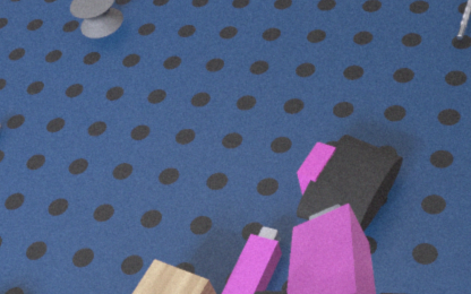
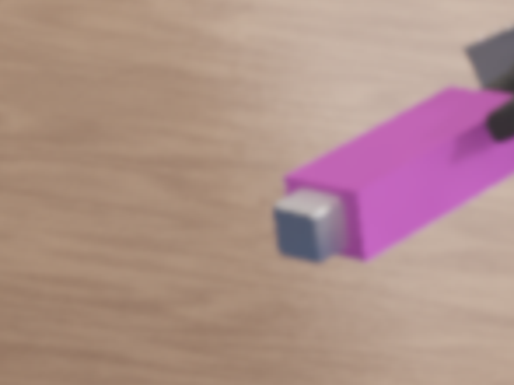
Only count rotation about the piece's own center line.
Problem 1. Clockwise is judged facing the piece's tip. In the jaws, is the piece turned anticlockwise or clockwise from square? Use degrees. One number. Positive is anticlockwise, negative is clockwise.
-26
